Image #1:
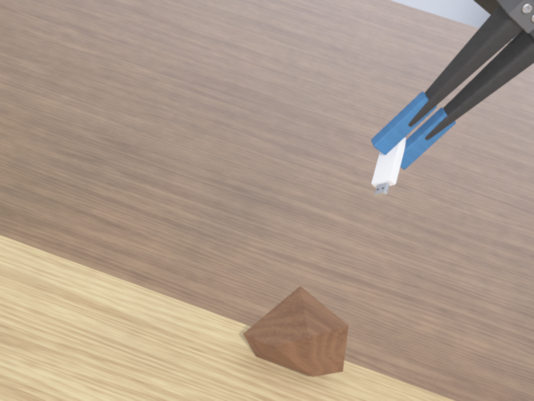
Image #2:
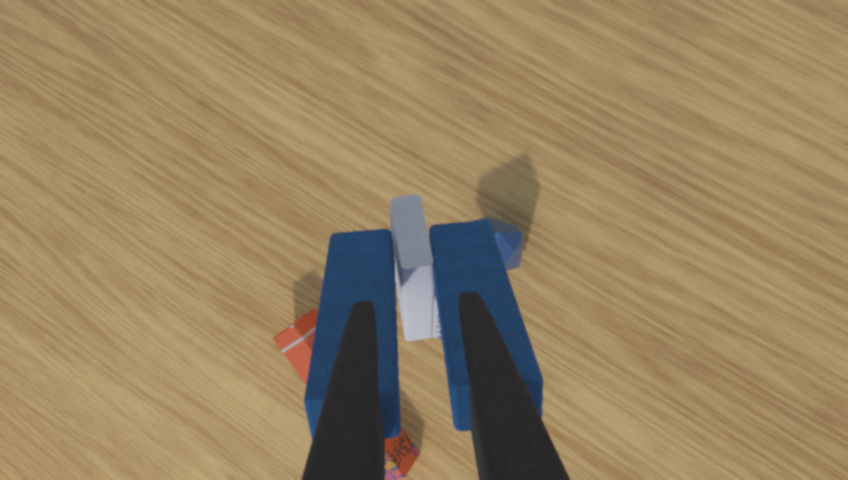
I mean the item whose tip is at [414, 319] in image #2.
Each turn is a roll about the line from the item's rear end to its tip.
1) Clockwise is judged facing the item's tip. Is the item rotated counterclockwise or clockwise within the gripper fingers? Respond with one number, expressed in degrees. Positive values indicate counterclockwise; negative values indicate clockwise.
-4
